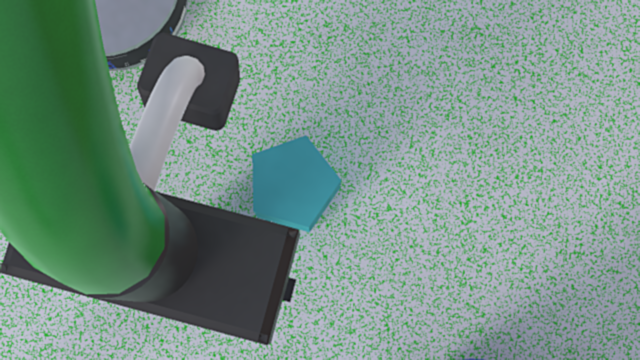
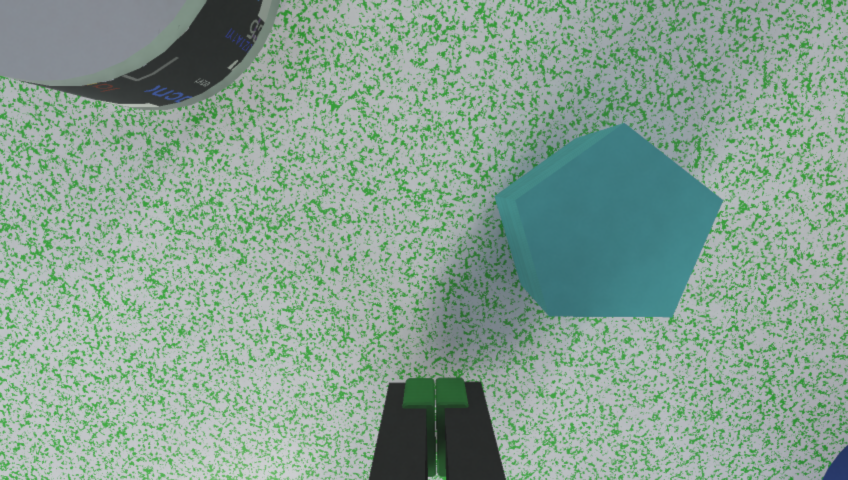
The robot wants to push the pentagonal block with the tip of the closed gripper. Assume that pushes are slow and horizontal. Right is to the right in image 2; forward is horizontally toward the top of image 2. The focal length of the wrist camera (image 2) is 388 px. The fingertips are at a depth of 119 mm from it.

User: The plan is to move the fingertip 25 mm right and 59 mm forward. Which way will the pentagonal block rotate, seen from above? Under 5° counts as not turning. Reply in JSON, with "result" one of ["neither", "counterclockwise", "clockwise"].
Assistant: {"result": "clockwise"}
